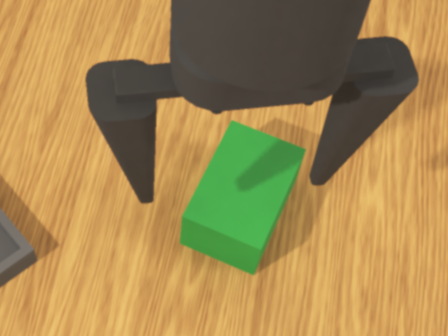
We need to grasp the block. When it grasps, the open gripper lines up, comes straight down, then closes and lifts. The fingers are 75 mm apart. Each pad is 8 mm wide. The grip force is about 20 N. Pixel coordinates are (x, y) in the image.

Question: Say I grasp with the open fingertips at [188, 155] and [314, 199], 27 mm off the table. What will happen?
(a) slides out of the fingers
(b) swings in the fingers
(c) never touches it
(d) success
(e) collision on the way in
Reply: d
